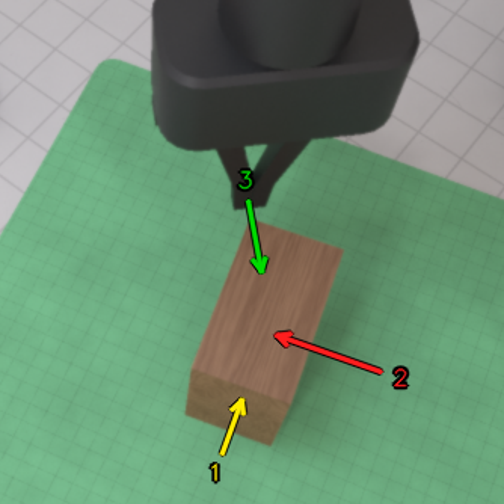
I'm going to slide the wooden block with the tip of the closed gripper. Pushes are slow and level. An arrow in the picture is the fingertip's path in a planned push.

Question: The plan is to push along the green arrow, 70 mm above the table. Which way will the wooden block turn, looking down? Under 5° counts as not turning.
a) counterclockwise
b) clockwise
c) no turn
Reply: c
